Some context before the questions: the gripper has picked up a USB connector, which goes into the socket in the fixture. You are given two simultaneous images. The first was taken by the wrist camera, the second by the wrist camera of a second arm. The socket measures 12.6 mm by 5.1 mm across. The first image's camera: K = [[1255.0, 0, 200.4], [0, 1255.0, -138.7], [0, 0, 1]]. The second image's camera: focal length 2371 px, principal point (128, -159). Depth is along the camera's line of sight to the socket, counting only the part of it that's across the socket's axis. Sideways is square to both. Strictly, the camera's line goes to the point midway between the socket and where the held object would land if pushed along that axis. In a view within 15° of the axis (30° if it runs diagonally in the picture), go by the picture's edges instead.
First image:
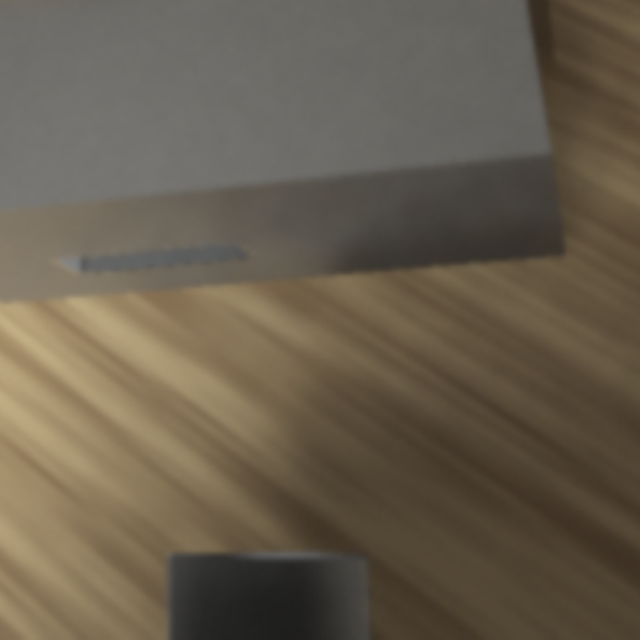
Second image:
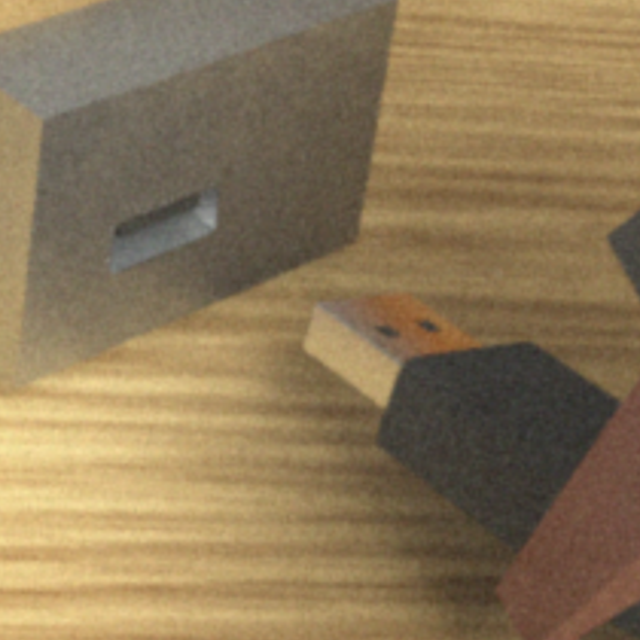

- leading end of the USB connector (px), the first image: (266, 553)
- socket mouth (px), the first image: (154, 258)
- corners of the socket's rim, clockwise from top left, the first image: (53, 259), (234, 242), (253, 258), (80, 273)
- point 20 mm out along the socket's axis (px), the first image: (157, 598)
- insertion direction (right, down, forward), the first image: [-0.03, -0.87, 0.49]
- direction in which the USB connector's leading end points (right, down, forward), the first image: [0.01, -0.86, 0.50]
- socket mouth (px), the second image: (165, 229)
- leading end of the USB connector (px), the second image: (354, 319)
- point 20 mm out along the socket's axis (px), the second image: (320, 343)
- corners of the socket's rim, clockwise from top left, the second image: (114, 225), (220, 184), (213, 232), (108, 274)
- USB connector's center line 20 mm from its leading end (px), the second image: (524, 441)
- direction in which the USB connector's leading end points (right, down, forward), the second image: [-0.62, -0.35, 0.70]
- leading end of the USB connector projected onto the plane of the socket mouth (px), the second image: (216, 220)
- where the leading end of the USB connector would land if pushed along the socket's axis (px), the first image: (251, 254)
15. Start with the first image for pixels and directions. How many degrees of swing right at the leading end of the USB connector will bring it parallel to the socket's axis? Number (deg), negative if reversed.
-2.2
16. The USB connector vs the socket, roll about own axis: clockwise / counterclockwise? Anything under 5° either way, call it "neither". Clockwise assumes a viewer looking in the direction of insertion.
clockwise
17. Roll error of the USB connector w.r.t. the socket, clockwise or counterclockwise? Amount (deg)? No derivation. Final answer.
clockwise, 14.8°
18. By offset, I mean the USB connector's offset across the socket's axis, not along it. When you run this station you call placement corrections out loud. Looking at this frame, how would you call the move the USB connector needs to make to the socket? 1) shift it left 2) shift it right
1
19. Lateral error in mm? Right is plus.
6.7 mm
